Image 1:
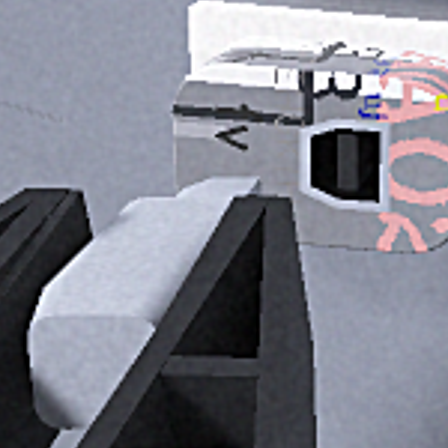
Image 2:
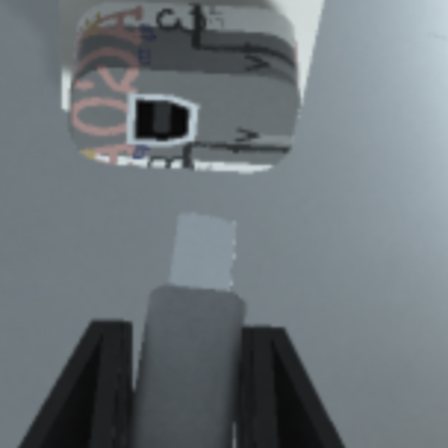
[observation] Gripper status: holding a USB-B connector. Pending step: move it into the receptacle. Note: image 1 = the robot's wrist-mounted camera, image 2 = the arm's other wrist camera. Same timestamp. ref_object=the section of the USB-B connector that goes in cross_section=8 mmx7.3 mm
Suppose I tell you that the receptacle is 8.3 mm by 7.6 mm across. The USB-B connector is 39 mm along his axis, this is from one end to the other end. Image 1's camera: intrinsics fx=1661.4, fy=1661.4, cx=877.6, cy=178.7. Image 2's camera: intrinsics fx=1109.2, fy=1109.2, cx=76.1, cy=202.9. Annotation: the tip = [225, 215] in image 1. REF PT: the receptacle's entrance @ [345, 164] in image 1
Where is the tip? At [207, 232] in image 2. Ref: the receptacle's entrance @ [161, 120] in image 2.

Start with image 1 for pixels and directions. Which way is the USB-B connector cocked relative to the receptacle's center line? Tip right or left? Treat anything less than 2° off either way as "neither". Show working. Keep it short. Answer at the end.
Tip at [225, 215]
30 mm back along its center line: [132, 328]
If it were straight, that would be at [100, 338]
The difference has a component of 33.3 px right
At about 12.35 px/mm, that's 33.3 / 12.35 = 2.7 mm
Its rear end leans asin(2.7 / 30) = 5° that way, so its tip points left
So: left

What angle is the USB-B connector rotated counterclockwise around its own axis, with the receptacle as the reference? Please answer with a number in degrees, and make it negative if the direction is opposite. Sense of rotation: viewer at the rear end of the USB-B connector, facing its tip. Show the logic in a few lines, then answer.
Across its tip, its midline runs from [186, 214] to [263, 215]
Matched to the receptacle, that would run from [186, 212] to [263, 217]
So it's rolled about 3° counterclockwise
So: 3

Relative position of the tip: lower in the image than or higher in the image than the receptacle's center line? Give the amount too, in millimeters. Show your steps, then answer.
Tip at [225, 215], receptacle at [345, 164]
Gap along the axis ≈ 19.0 mm
Pushed straight in, it lands at [284, 156]
Its miss has a component of 8.5 px up in the image
Scale that way ≈ 8.69 px/mm
Offset = 8.5 / 8.69 = 1.0 mm
So: higher, 1.0 mm

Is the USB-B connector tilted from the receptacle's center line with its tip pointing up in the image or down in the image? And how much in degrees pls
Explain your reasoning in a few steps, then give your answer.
Tip at [225, 215]
30 mm back along its center line: [132, 328]
If it were straight, that would be at [100, 338]
The difference has a component of 9.2 px up in the image
At about 11.34 px/mm, that's 9.2 / 11.34 = 0.8 mm
Its rear end leans asin(0.8 / 30) = 2° that way, so its tip points down in the image
So: down, 2°
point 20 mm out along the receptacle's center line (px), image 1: [290, 226]
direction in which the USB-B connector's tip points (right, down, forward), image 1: [-0.12, -0.29, 0.95]
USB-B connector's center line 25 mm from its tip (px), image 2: [185, 406]
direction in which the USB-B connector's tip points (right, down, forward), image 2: [0.17, -0.79, 0.59]
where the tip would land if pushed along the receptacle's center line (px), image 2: [209, 125]
